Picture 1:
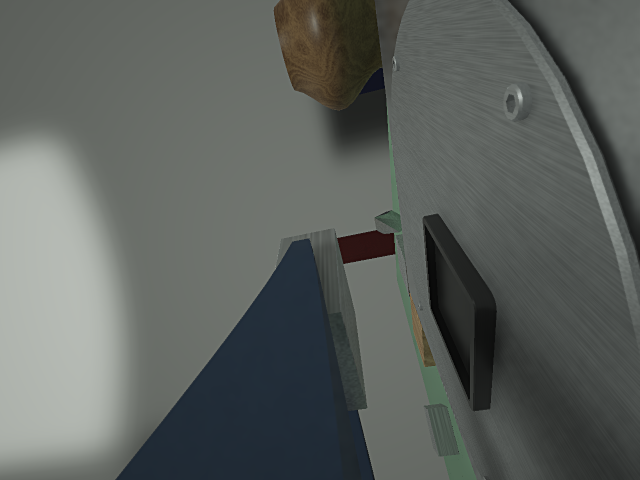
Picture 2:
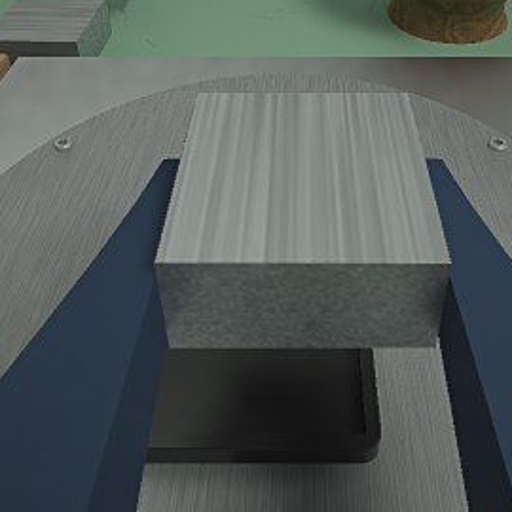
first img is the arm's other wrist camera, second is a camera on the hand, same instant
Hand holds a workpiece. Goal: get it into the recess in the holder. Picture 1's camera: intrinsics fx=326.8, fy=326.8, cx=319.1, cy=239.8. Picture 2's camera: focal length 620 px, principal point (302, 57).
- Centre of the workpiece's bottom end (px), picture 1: (350, 312)
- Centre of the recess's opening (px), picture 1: (445, 307)
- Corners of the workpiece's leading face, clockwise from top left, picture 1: (334, 227), (355, 312), (367, 408), (341, 311)
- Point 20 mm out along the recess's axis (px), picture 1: (391, 316)
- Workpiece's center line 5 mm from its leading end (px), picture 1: (336, 314)
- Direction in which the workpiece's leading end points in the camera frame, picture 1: [0.97, -0.20, -0.12]
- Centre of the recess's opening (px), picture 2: (258, 329)
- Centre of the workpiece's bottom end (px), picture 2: (302, 244)
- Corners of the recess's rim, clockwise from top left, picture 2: (176, 251), (350, 251), (366, 432), (136, 432)
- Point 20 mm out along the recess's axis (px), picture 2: (255, 272)
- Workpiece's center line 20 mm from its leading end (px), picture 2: (302, 168)
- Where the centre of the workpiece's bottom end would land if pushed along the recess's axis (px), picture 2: (302, 349)
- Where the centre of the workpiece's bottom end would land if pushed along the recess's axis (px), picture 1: (449, 295)

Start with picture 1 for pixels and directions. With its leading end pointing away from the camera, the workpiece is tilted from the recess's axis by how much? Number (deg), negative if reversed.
0.0

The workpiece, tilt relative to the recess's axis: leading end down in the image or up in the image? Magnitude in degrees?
0.0°

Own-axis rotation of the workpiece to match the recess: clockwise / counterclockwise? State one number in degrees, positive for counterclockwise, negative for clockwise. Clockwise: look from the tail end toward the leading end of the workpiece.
0.0

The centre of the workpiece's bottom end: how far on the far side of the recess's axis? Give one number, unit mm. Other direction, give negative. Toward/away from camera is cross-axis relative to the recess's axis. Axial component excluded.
-11

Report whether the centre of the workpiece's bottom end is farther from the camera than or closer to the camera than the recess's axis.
Closer
